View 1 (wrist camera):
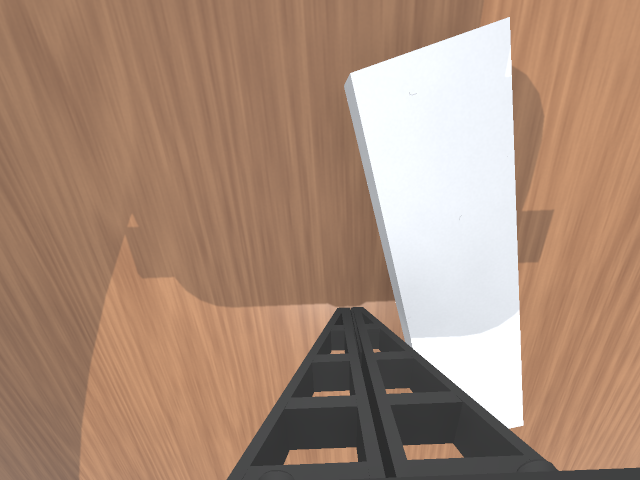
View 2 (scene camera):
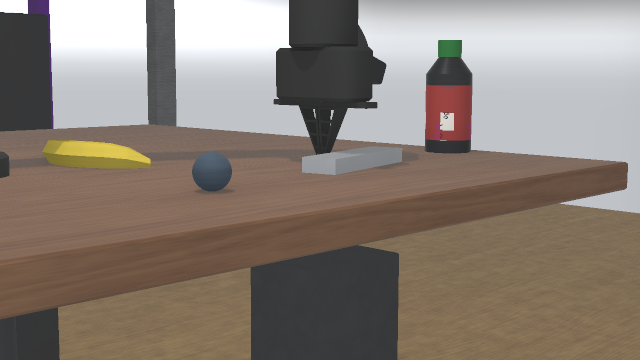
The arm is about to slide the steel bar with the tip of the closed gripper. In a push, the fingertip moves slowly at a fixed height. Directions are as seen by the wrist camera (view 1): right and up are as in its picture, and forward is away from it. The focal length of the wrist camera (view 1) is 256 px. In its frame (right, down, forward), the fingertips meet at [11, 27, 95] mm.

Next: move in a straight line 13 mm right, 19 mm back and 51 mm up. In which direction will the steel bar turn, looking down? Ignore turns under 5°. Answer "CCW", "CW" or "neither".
CW

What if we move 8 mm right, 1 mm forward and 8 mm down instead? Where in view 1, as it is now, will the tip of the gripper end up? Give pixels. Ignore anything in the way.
[369, 334]

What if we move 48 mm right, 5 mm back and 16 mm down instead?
[487, 362]
